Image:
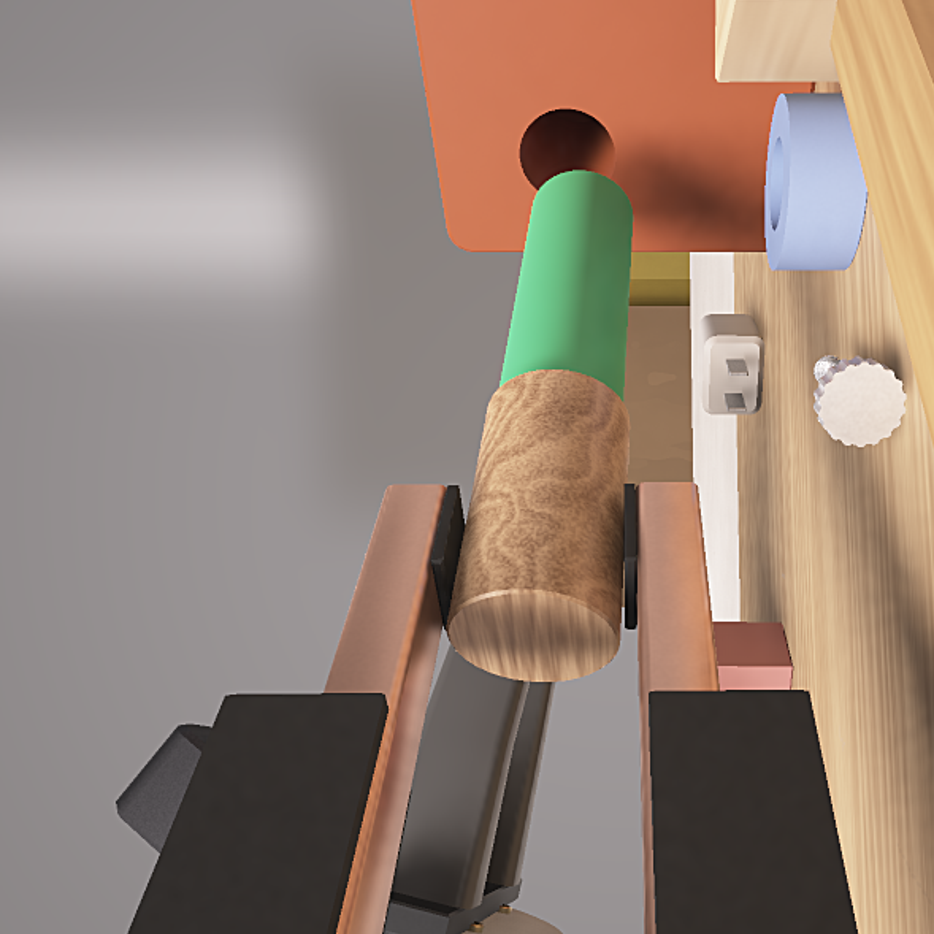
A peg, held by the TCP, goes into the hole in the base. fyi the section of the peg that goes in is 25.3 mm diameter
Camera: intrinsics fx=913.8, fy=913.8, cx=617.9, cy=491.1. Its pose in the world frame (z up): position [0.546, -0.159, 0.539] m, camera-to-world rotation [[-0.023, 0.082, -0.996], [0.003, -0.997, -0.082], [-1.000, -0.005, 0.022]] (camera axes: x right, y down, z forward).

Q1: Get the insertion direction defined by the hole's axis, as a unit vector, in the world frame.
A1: [-0.77, 0.64, 0.00]

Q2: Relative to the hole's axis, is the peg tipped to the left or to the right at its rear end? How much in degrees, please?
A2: 0 deg

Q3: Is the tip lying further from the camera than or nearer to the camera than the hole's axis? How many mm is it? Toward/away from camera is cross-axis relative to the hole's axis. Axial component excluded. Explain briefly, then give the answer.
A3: Tip at (582, 216), hole at (567, 157)
Gap along the axis ≈ 24.0 mm
Pushed straight in, it lands at (586, 173)
Its miss has a component of 13.2 px further from the camera
Scale that way ≈ 3.61 px/mm
Offset = 13.2 / 3.61 = 3.7 mm
Answer: 3.7 mm further

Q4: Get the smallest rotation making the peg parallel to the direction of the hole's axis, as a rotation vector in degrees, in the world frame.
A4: [1, 1, 5]

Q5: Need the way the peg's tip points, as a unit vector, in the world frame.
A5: [-0.71, 0.71, -0.02]

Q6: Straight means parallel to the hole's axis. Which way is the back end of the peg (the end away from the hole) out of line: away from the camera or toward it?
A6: Away from the camera

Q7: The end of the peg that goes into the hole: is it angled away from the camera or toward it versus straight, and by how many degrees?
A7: Toward the camera, 5°
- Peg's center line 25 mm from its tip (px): (575, 278)
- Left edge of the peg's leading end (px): (531, 209)
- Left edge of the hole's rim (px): (519, 150)
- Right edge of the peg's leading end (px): (632, 224)
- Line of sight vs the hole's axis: 25 deg
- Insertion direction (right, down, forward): [0.02, -0.70, 0.71]
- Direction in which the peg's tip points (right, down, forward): [0.04, -0.76, 0.65]
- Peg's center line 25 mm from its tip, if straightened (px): (577, 269)
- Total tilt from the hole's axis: 5 deg
